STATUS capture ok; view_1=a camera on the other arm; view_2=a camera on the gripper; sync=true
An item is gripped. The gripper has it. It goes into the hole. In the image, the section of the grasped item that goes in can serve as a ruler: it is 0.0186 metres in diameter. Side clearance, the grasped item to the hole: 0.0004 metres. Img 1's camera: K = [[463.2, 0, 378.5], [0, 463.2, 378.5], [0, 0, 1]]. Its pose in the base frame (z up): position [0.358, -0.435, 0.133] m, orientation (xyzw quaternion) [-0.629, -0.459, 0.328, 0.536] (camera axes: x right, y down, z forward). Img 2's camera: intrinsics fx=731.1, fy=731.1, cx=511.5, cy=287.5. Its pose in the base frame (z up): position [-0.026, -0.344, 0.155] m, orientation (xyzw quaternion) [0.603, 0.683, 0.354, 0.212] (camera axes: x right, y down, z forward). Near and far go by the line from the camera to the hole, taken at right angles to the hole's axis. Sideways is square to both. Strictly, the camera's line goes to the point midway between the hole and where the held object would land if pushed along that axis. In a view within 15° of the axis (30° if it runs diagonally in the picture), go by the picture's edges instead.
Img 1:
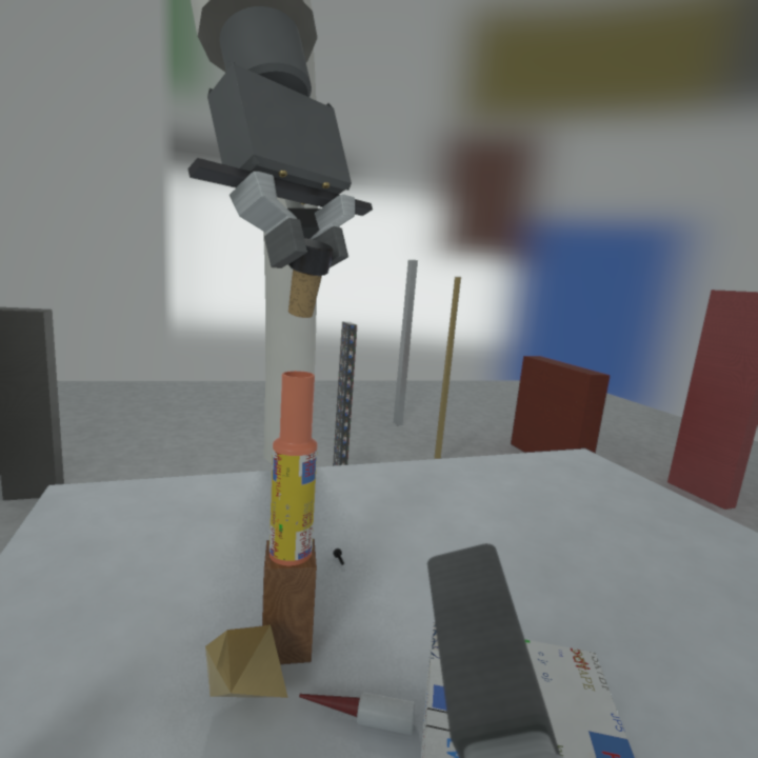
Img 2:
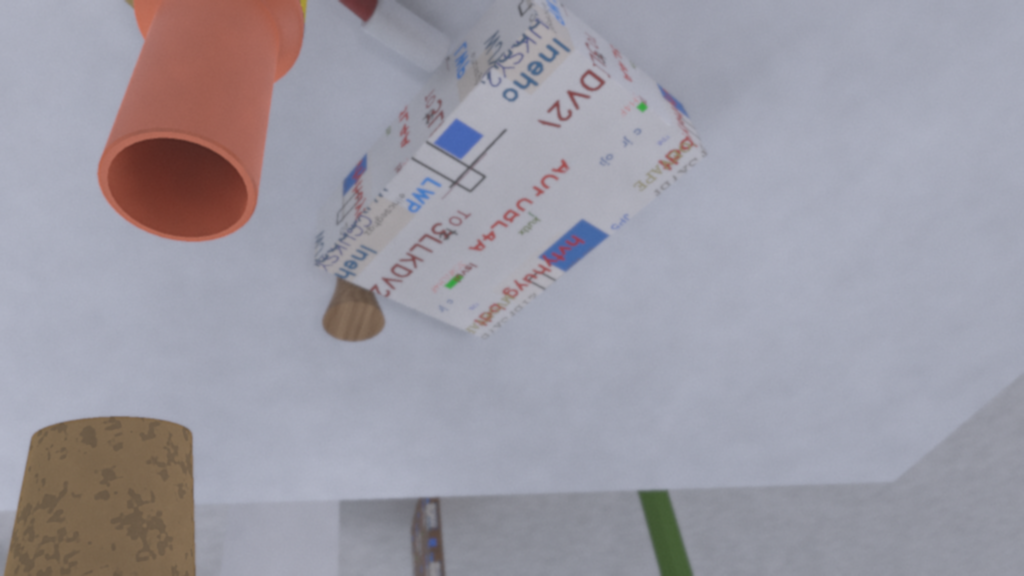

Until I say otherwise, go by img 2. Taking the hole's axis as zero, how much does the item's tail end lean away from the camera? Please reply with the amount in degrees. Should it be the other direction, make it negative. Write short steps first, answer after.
If it were straight, the item would be seen about 60° from end-on
It's seen about 73° from end-on
Its tail end leans 73 - 60 = 13° further from the camera, so its leading end points nearer to the camera
=> 13

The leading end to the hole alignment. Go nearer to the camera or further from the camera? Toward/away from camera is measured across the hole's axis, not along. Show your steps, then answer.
Img 2: leading end at [115, 438], hole at [179, 190]
Img 1: leading end at [300, 313], hole at [298, 374]
Let g be the gap along the axis, d the offset away from img 2's camera, and s the offset to the right in img 2
s ≈ -0.3 mm
In img 2 it looks 29.2 mm out along the axis: 0.67 g + 0.74 d = 29.2
In img 1 it looks 40.0 mm out along the axis: 0.98 g - 0.21 d - 0.02 s = 40.0
Solving: g = 41.3 mm, d = 2.1 mm
=> Nearer

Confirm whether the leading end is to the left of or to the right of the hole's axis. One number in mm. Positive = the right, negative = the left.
-0.3

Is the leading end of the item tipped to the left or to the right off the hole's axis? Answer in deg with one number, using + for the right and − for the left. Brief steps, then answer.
Leading end at [115, 438]
10 mm back along its center line: [107, 528]
If it were straight, that would be at [94, 521]
The difference has a component of 15.1 px to the right
At about 10.5 px/mm, that's 15.1 / 10.5 = 1.4 mm
Its tail end leans asin(1.4 / 10) = 8° that way, so its leading end points to the left
=> -8
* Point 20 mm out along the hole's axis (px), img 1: [299, 345]
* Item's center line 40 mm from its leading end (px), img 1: [311, 253]
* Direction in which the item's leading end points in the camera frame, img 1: [-0.24, 0.88, 0.42]
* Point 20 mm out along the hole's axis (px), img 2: [155, 289]
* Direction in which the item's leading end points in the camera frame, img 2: [-0.15, -0.89, 0.43]
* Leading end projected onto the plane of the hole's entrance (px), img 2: [175, 199]
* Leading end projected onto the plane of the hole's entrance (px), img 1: [297, 374]
